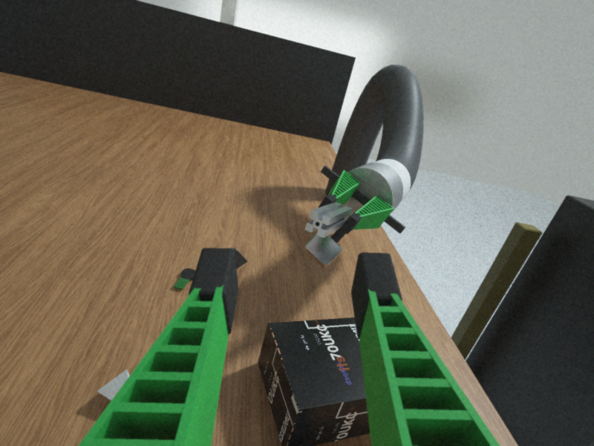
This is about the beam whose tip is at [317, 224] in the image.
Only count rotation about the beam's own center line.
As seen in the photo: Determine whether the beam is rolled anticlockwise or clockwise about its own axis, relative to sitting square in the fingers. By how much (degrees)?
Anticlockwise, 17°
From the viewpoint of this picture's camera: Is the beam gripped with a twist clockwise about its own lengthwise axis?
No
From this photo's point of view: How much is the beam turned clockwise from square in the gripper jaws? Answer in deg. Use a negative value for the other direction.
-17
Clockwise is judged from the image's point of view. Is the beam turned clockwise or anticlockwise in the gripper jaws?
Anticlockwise
